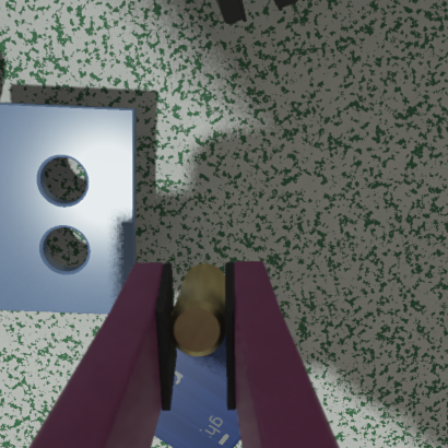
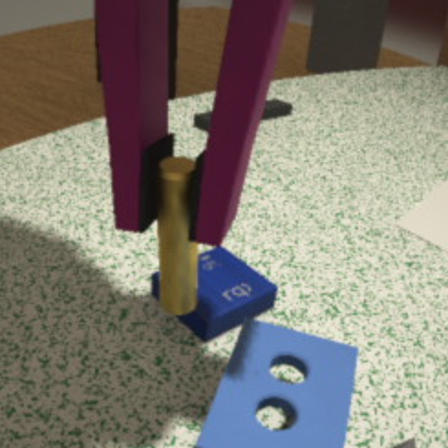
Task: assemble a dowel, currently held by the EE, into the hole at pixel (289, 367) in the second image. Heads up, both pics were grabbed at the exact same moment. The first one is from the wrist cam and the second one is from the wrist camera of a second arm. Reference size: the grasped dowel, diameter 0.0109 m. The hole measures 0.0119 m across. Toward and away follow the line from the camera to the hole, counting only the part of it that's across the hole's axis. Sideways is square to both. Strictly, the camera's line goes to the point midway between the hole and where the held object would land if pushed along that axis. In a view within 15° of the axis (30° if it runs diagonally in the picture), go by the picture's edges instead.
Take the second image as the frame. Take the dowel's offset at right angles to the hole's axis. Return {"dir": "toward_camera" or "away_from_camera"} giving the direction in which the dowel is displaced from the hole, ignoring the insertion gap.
{"dir": "away_from_camera"}
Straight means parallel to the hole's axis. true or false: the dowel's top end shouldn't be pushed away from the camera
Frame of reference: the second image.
false
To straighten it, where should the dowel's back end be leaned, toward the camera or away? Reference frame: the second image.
It should be leaned away from the camera.
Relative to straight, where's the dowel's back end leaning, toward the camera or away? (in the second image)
It's leaning toward the camera.
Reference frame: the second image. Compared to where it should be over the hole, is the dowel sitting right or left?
left
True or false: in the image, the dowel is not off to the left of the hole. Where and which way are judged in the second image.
False
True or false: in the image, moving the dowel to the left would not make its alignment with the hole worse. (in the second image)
False
